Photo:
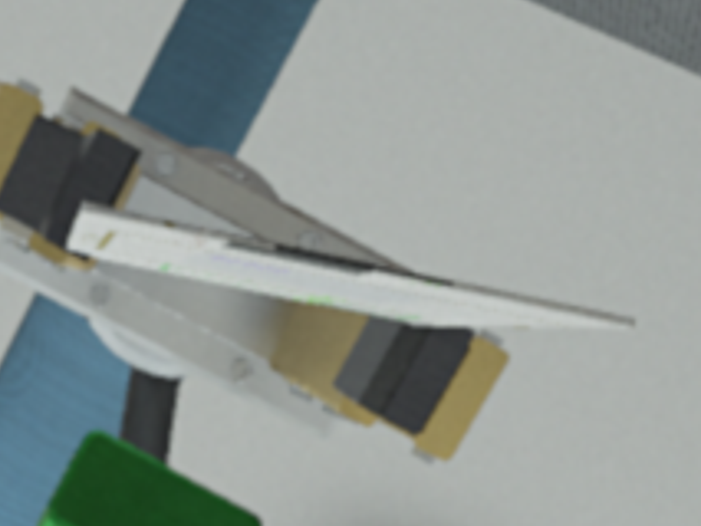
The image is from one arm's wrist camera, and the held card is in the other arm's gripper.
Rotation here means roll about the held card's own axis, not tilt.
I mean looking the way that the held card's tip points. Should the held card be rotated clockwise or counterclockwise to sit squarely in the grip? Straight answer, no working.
counterclockwise
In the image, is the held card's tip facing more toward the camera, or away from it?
toward
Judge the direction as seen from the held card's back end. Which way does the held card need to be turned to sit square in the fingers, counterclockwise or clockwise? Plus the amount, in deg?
16° counterclockwise
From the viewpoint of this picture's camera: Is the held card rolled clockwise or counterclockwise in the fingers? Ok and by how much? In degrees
16° counterclockwise
